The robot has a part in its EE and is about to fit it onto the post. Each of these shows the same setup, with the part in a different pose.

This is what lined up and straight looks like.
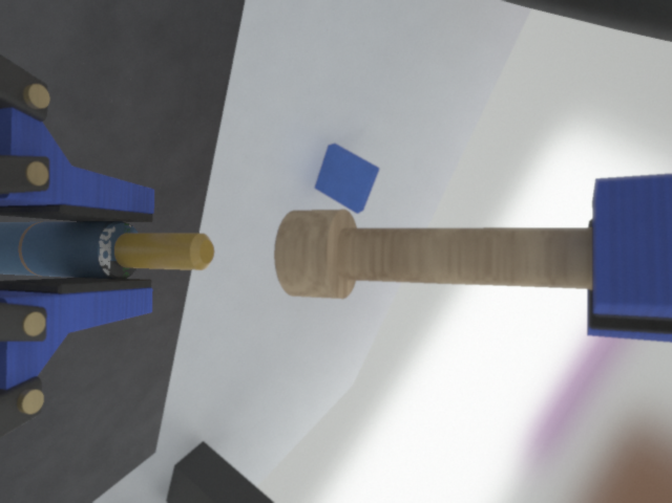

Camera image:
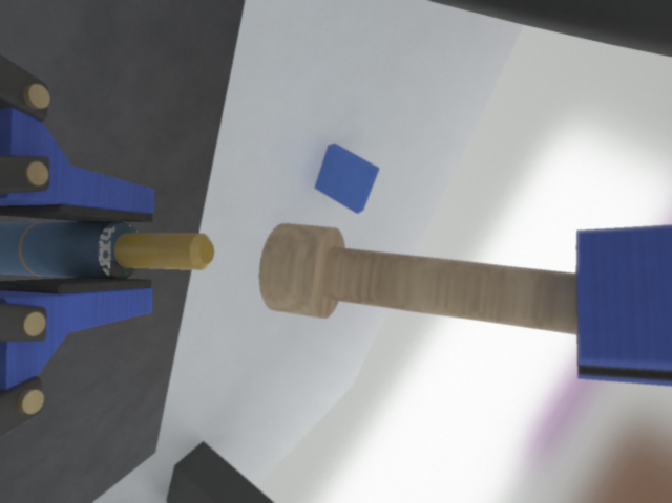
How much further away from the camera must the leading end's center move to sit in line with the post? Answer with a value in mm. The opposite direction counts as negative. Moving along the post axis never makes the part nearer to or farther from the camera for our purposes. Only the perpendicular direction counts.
3.4

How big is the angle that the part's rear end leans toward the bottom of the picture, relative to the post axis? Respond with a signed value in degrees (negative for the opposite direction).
5.0

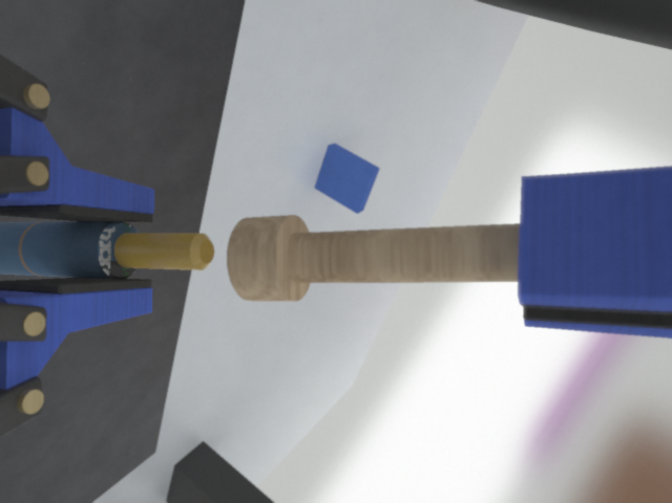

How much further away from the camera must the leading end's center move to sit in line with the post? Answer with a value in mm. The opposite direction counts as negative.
0.6

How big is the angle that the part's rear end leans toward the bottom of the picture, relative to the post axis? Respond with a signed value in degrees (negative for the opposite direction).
-2.3

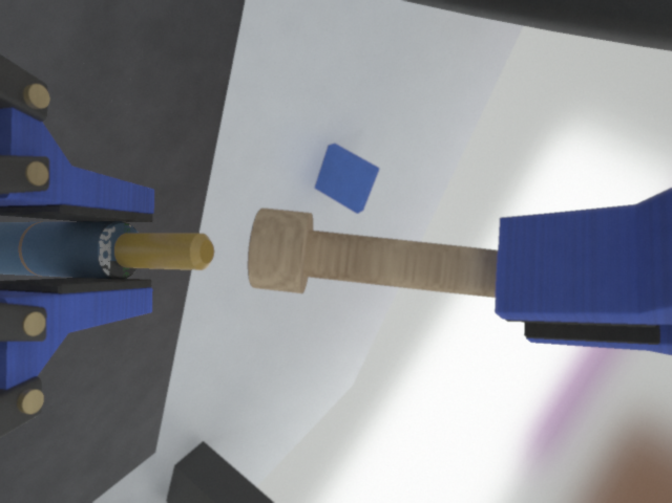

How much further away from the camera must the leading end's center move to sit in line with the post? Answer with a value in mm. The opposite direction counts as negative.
-3.4

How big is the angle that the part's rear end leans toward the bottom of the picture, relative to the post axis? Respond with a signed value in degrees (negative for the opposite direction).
5.3
